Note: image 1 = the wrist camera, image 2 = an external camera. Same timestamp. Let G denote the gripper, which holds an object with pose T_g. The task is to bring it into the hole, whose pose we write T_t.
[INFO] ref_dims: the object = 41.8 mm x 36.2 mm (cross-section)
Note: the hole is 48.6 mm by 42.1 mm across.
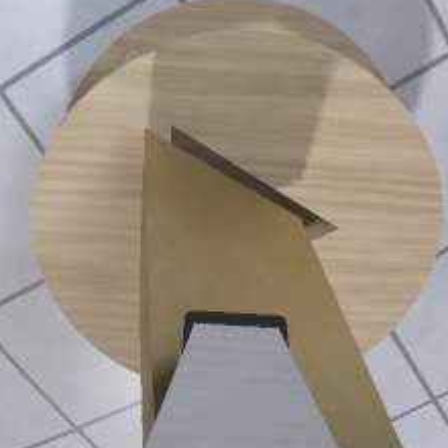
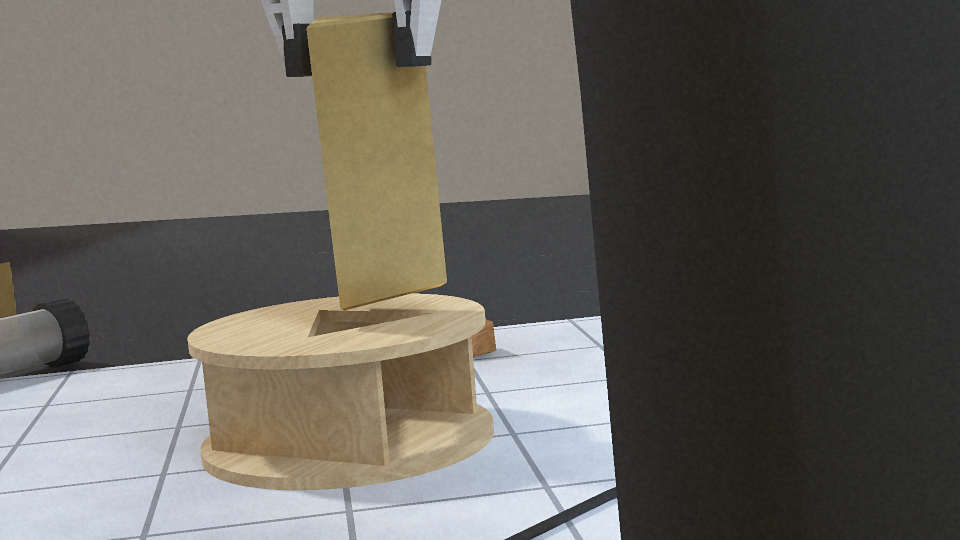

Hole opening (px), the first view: x=224, y=222
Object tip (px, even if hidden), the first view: x=194, y=214
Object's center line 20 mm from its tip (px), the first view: x=202, y=258
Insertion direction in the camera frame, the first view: [-0.02, -0.33, 0.94]
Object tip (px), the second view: x=378, y=292
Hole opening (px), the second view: x=354, y=319
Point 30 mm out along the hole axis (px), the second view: x=345, y=233
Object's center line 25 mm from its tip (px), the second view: x=370, y=222
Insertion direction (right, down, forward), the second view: [0.08, 0.98, 0.16]
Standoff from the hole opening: 8.2 mm
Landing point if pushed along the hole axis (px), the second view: x=380, y=315
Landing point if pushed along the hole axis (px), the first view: x=195, y=197

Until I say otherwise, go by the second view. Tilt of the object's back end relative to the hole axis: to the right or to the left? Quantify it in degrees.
1° left

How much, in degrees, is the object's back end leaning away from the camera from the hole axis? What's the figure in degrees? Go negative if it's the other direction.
-5

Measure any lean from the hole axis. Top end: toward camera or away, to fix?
away

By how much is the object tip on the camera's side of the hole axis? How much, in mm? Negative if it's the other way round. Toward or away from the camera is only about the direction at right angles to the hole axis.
-2.8

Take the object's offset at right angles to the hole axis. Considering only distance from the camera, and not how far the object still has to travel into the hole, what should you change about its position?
Move it closer to the camera
